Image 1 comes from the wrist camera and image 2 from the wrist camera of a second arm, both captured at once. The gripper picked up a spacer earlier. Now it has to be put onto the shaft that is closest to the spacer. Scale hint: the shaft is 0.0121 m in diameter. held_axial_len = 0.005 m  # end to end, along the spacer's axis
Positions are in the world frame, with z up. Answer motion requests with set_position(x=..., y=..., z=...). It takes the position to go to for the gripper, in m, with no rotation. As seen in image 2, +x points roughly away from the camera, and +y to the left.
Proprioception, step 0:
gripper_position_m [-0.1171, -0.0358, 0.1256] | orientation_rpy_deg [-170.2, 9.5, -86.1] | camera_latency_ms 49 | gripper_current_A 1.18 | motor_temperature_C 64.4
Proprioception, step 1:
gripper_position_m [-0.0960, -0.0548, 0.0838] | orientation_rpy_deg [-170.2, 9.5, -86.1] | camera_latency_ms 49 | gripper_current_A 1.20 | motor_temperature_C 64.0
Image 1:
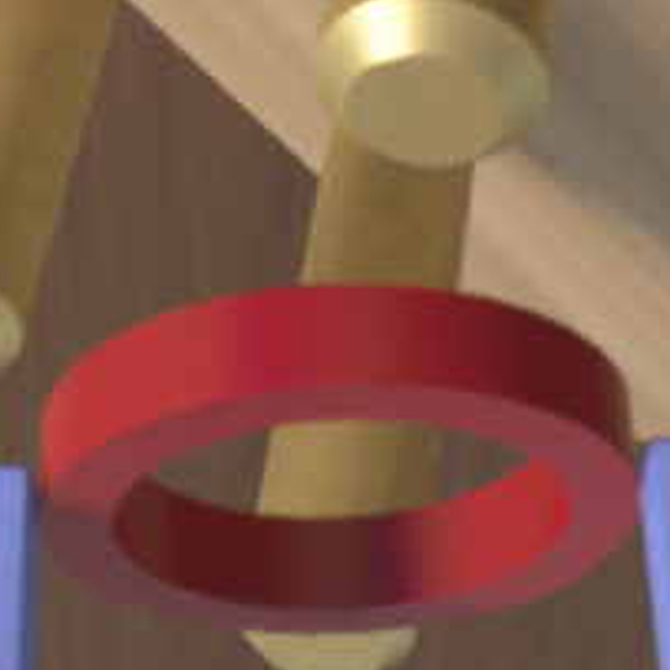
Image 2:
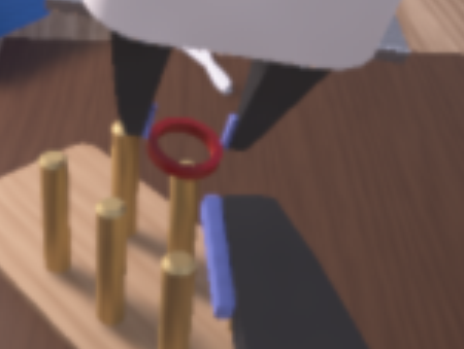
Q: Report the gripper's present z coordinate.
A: 0.0838 m

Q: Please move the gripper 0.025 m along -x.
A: set_position(x=-0.1210, y=-0.0548, z=0.0838)

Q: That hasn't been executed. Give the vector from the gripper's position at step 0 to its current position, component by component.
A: [0.0211, -0.0190, -0.0418]
